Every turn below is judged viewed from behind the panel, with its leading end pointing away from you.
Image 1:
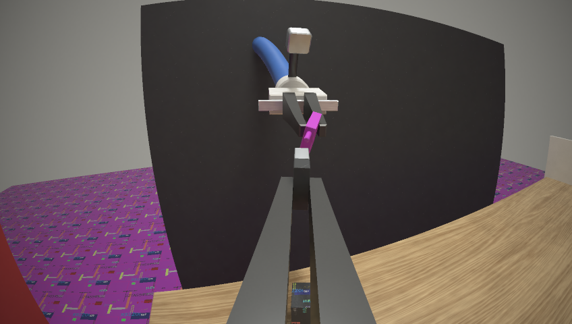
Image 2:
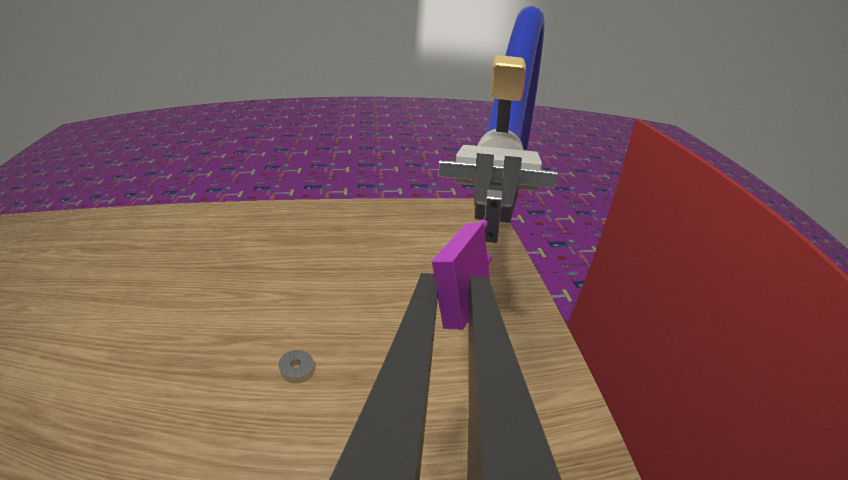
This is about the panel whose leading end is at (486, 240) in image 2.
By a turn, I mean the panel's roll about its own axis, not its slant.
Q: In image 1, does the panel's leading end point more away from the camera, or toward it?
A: Toward
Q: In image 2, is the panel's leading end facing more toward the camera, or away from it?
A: Away
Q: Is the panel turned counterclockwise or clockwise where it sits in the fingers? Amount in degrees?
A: Counterclockwise, 12°
